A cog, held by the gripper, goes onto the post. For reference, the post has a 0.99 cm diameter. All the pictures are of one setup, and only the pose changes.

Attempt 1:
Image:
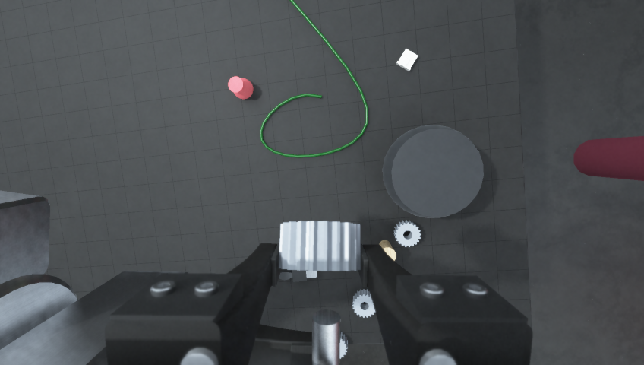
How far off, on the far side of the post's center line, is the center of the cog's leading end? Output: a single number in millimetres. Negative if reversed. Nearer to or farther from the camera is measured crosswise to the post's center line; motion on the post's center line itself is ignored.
2.9
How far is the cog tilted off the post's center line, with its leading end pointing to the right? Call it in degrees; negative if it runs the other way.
0
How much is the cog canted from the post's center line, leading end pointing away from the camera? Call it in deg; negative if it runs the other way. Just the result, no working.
-20
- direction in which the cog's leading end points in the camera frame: [-0.02, 0.98, -0.22]

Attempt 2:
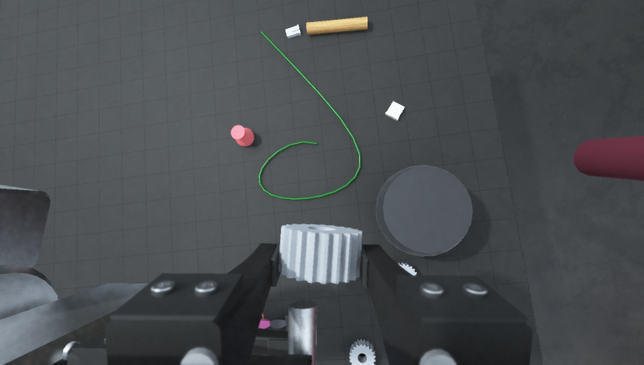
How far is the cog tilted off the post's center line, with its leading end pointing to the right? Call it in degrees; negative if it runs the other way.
-3
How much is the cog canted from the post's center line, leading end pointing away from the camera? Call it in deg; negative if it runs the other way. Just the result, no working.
3
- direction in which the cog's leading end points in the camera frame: [-0.07, 1.00, -0.03]
